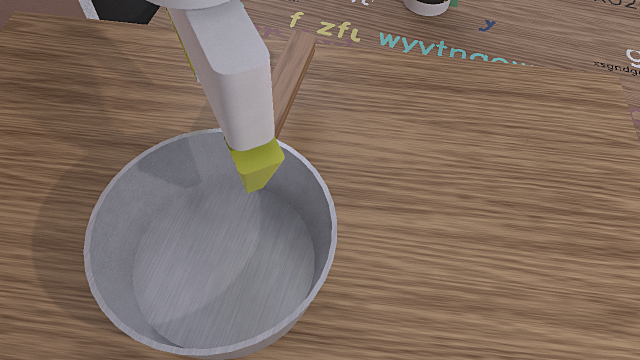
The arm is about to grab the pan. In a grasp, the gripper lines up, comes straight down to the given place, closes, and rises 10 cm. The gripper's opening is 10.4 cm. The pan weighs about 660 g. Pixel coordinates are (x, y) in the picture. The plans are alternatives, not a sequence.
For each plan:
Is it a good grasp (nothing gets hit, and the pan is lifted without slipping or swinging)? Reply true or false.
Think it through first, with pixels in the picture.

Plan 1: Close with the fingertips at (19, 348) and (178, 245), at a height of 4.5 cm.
Way in: clear.
The fingers overlap it by 1.5 cm from their tips.
Width at the pads: 0.8 cm
Once gripped, the pads press on it about 10° from head-on.
Weight: about 660 g
Center of mass: (225, 241), 8.2 cm horizontally from the middle of where it's gripped
That's more twist than the pads can resist.
Answer: false

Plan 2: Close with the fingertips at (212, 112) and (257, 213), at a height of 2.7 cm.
Way in: clear.
The fingers overlap it by 3.4 cm from their tips.
Width at the pads: 1.5 cm
Once gripped, the pads press on it about 20° from head-on.
Weight: about 660 g
Center of mass: (225, 241), 6.8 cm horizontally from the middle of where it's gripped
That's more twist than the pads can resist.
Answer: false
